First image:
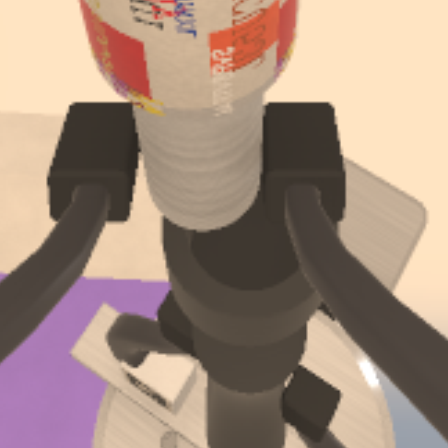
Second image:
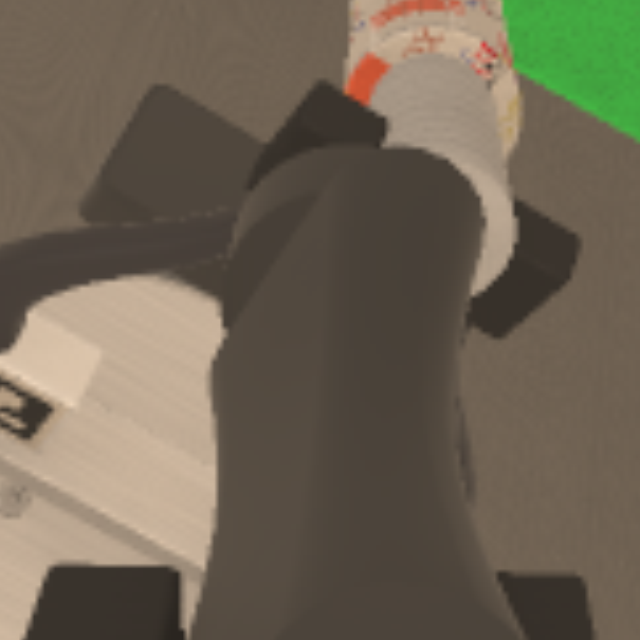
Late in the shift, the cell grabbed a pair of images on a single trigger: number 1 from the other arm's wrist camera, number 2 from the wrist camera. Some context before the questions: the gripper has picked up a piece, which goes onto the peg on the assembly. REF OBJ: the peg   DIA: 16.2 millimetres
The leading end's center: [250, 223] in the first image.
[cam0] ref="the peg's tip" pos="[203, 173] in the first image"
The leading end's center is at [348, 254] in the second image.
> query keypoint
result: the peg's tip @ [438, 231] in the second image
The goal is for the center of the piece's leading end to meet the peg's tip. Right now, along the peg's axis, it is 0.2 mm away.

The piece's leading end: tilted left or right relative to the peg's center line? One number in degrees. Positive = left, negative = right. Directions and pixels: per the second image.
0

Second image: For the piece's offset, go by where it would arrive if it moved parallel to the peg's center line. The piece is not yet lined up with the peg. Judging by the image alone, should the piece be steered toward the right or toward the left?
Toward the right

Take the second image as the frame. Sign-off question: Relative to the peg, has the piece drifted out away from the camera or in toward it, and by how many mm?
Out away from the camera, 3 mm

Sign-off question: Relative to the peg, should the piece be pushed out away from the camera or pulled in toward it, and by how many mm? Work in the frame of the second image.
In toward the camera, 3 mm
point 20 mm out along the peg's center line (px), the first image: [207, 224]
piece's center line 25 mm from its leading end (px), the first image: [248, 281]
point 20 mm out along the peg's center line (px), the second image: [442, 309]
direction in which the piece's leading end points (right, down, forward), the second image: [0.01, -0.33, 0.94]
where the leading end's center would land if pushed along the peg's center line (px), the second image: [348, 253]
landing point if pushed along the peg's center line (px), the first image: [250, 223]
